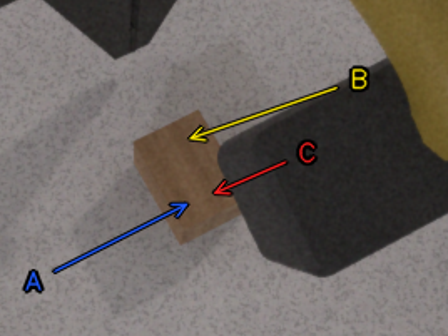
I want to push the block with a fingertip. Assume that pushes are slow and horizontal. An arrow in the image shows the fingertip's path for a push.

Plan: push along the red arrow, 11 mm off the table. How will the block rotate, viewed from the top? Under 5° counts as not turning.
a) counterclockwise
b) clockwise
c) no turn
b
